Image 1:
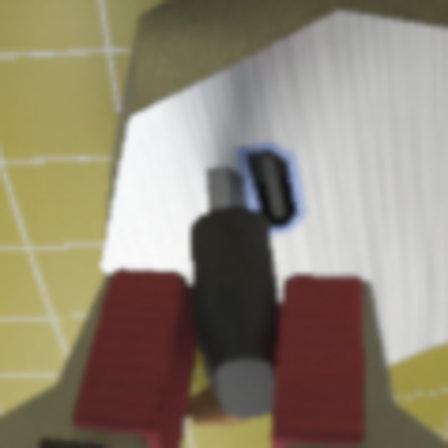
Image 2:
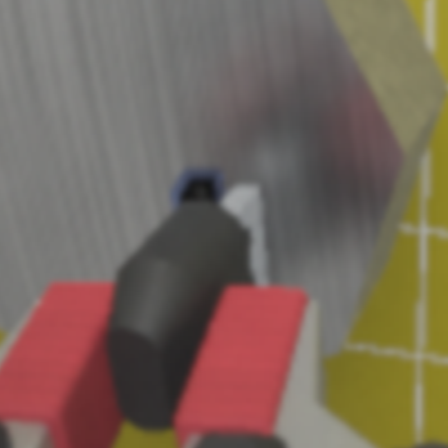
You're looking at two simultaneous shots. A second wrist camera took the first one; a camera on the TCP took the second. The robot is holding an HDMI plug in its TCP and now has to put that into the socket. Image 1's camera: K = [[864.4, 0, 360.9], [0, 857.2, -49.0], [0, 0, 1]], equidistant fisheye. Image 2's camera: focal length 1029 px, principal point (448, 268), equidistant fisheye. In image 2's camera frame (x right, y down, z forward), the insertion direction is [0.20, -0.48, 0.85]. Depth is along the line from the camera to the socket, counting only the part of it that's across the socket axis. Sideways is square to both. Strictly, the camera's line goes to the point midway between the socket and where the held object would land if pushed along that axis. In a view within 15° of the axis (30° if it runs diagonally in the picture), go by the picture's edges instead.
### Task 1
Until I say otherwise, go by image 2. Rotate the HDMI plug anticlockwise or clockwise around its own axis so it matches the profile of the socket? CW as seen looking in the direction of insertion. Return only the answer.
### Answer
Anticlockwise

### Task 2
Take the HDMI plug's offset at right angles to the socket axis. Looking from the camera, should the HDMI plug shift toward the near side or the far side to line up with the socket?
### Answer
Far side

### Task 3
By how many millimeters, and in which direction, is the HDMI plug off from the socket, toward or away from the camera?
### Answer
4.1 mm toward the camera

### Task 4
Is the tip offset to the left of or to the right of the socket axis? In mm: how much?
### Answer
4.1 mm right

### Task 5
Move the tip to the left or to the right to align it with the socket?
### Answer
Left

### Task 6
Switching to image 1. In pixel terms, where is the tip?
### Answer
(229, 205)

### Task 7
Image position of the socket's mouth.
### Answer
(274, 190)

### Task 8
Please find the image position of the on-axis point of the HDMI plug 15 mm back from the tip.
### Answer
(237, 299)

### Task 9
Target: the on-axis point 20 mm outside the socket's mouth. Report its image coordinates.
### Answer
(292, 317)

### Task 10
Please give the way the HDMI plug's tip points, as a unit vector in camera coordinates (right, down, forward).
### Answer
[-0.18, -0.48, 0.86]

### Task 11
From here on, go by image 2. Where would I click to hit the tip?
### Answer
(246, 240)

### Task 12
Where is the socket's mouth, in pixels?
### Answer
(205, 234)

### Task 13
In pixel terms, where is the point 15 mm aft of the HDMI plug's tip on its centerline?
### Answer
(192, 310)

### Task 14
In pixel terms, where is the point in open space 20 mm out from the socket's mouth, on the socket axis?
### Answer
(126, 325)

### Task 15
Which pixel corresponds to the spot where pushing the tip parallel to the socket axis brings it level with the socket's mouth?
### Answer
(251, 235)

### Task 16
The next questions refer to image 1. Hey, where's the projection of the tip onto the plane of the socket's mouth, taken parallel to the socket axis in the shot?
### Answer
(228, 198)
